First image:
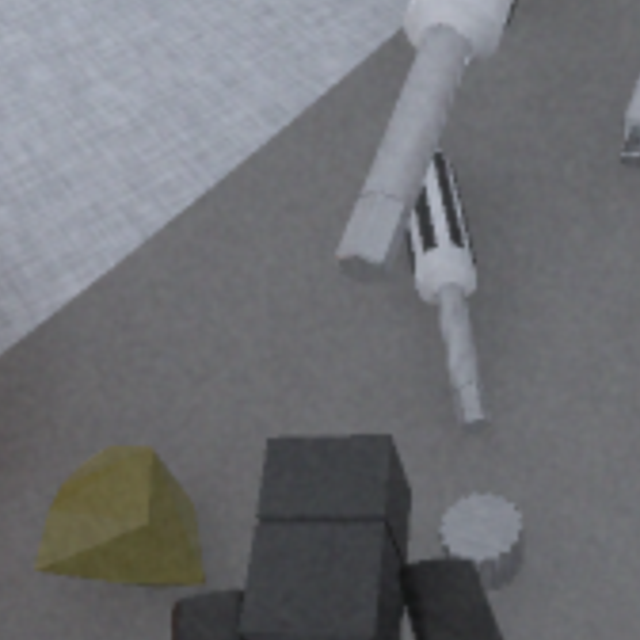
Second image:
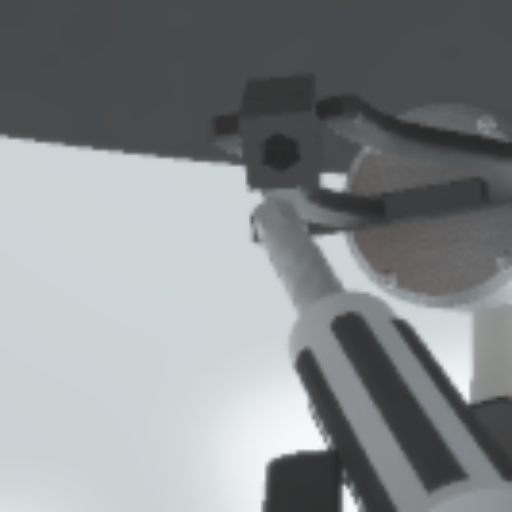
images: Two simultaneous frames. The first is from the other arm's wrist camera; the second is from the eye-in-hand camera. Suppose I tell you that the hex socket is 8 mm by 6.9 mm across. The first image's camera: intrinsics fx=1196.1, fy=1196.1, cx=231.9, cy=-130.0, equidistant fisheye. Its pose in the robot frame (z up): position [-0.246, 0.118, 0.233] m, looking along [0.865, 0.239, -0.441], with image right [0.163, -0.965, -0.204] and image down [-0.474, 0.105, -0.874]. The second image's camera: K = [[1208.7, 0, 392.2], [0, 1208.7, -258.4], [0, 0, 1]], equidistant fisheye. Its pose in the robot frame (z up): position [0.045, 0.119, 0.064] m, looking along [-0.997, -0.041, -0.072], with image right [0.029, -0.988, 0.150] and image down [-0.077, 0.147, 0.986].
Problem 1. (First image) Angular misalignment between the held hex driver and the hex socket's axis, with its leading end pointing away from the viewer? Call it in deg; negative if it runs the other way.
3
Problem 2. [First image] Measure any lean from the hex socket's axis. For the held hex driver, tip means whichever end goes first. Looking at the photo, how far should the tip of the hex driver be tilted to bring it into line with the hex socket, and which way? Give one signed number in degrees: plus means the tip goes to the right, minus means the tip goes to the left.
14°
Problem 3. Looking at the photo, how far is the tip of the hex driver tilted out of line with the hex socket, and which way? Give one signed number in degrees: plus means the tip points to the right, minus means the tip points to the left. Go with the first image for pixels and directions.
-14°
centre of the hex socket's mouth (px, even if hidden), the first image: (341, 466)
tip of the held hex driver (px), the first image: (360, 270)
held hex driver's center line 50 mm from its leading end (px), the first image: (459, 8)
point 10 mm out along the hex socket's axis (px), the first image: (349, 392)
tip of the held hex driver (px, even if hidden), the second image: (272, 215)
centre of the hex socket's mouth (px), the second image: (279, 152)
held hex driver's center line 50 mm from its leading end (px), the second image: (356, 361)
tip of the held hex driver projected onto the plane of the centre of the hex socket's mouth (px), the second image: (280, 153)
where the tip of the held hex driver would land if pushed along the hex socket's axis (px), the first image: (342, 465)
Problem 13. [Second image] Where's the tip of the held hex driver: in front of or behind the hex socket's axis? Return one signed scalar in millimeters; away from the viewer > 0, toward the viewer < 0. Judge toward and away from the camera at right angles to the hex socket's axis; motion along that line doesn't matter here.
0.2
